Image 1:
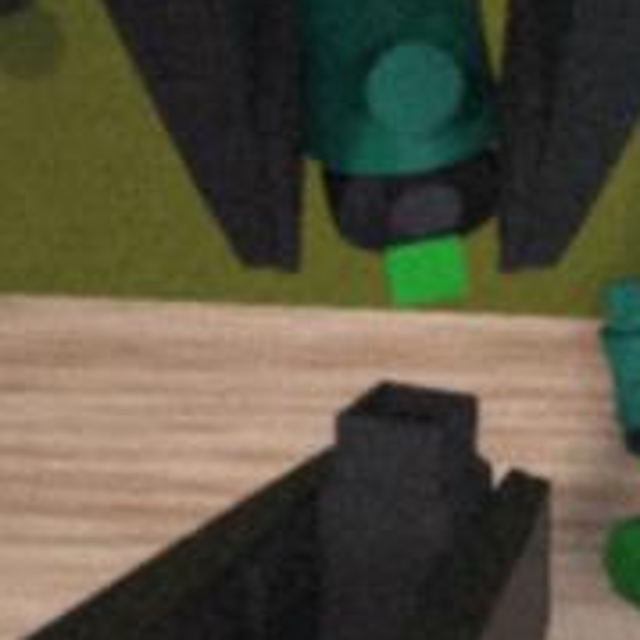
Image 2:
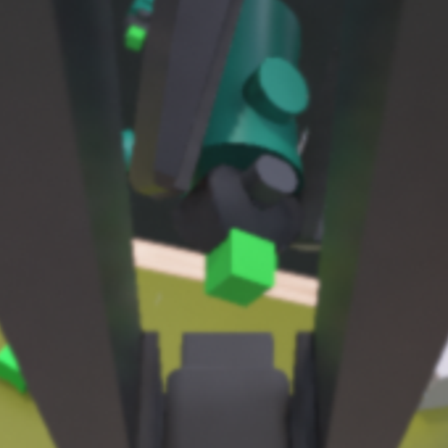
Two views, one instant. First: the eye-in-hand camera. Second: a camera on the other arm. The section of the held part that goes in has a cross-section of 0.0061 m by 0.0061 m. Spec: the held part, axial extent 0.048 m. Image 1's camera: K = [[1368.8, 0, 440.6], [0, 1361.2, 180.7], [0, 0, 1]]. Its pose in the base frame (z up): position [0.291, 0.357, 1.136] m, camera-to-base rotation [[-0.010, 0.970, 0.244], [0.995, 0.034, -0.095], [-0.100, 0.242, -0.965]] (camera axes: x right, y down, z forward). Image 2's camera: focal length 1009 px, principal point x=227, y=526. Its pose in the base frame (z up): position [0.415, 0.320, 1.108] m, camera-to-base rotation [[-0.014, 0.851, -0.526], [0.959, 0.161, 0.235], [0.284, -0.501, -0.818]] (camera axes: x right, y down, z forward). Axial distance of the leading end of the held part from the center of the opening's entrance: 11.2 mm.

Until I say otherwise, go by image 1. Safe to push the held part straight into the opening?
No. Swing the held part's back end 7.0° right and 17.1° farther from the camera, pivoting on its tip. Turn it 33.2° clockwise, as seen from its back end. Move the held part 1 mm left and 1 mm farther from the camera. Then slide it straight in.

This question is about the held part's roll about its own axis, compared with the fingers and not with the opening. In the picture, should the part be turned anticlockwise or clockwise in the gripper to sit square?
clockwise

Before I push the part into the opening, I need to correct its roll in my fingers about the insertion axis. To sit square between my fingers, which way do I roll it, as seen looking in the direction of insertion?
Clockwise
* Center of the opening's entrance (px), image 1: x=408, y=403
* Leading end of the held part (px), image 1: x=424, y=282
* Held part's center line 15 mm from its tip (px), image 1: x=403, y=128
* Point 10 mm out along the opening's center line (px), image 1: x=409, y=294
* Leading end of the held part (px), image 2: x=239, y=291
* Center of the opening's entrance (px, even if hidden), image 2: x=227, y=361
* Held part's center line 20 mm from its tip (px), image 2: x=239, y=147
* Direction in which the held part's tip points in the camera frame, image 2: [0.00, 0.96, -0.27]
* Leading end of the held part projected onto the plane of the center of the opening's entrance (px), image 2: x=239, y=360
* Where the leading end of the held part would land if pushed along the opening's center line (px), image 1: x=422, y=406
